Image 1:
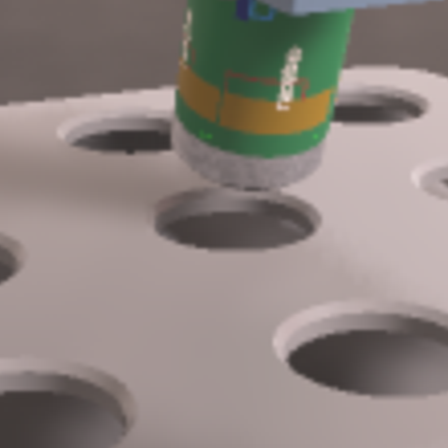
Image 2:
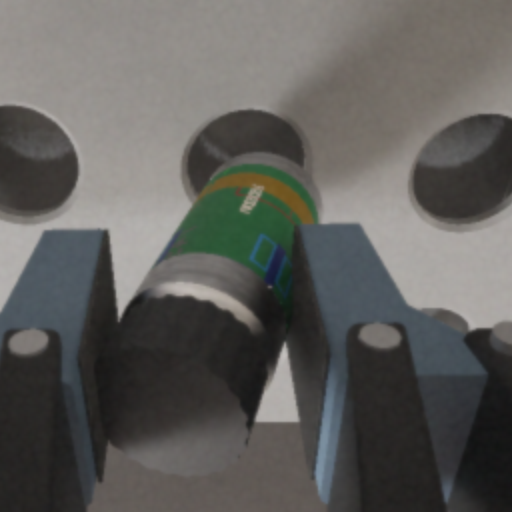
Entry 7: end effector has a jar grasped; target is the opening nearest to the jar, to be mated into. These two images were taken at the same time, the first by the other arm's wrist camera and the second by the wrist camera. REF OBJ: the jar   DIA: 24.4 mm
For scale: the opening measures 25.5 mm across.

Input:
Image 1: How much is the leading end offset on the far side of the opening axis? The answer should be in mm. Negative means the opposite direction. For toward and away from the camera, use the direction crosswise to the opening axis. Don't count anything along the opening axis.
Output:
4
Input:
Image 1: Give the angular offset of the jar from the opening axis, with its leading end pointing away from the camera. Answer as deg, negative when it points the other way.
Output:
16
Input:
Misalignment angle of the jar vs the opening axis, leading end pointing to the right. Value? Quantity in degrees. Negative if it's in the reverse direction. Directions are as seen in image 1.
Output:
-7
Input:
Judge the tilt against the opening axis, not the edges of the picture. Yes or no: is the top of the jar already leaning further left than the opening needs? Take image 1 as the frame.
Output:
no
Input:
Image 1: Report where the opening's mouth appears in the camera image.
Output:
(233, 217)
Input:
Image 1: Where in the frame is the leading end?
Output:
(245, 153)
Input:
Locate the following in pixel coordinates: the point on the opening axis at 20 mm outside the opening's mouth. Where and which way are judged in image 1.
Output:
(235, 96)
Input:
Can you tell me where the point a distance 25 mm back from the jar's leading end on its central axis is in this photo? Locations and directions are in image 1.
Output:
(268, 15)
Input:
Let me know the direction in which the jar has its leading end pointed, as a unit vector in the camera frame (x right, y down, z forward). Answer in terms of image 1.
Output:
[-0.11, 0.79, 0.61]
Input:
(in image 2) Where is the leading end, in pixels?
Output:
(264, 205)
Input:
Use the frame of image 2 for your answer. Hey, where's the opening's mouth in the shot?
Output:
(246, 170)
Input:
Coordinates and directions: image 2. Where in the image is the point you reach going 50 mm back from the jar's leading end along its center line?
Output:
(193, 354)
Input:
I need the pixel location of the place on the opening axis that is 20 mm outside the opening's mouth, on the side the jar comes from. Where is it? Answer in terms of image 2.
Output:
(253, 215)
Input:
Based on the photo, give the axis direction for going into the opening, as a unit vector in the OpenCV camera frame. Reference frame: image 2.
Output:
[0.01, -0.61, 0.79]
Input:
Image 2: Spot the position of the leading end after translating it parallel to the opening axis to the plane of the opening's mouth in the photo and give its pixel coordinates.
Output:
(260, 185)
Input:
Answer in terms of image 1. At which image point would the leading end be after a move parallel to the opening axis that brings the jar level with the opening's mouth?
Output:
(244, 207)
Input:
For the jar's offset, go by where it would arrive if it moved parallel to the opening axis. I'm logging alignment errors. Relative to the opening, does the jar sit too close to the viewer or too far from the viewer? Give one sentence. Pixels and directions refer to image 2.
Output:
It sits too far from the viewer.
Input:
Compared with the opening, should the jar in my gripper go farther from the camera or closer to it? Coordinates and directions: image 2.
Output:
It should go closer to the camera.
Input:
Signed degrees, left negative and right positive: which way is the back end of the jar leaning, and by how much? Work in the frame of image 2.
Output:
-17°
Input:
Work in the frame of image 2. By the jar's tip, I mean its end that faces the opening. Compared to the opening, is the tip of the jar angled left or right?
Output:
Right.
